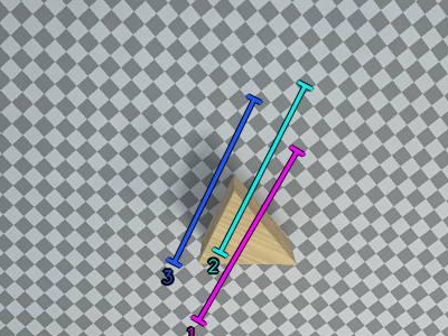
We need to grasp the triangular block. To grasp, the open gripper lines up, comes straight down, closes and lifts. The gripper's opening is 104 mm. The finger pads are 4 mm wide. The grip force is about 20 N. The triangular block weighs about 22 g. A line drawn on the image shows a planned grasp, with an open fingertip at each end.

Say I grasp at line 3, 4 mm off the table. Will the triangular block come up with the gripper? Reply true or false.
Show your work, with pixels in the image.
Open fingertips: (174, 262) and (254, 99)
Way in: clear.
Between the pads: nothing. They close 7 mm to the side of it.
Answer: false
